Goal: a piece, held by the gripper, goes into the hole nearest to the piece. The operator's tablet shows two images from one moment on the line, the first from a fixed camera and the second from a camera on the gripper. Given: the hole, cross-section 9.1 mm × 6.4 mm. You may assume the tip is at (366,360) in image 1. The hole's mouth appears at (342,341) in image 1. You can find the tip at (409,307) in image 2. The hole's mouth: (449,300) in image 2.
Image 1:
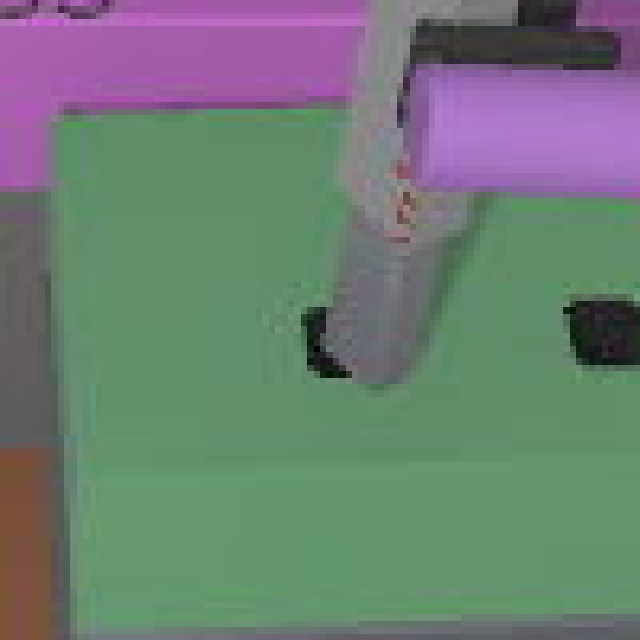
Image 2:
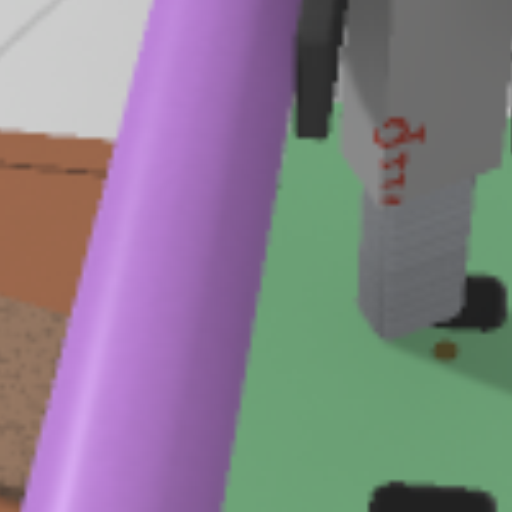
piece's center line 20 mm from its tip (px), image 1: (402,194)
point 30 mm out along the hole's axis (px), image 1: (358,86)
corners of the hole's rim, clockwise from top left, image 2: (398,269), (504,278), (502,330), (392,322)
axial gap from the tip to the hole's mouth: 0.6 mm
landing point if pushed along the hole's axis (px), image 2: (408,311)
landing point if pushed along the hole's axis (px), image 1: (366,365)
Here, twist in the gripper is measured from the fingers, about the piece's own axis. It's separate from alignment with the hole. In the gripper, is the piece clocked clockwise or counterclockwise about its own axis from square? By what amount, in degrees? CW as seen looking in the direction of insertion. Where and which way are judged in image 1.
32° counterclockwise
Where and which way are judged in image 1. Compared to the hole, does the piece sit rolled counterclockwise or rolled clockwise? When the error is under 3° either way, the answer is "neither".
counterclockwise
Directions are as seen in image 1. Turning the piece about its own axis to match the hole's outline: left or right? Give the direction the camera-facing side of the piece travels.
left
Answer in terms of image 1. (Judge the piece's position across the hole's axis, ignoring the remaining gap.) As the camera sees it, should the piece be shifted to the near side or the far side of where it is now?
the far side
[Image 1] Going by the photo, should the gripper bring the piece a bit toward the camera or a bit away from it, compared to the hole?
A bit away from the camera, 3.0 mm.
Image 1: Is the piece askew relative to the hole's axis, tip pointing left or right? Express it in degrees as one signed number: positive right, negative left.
-6
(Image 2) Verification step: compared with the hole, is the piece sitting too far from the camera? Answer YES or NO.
NO
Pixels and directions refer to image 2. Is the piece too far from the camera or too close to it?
Too close to the camera, by 1.9 mm.
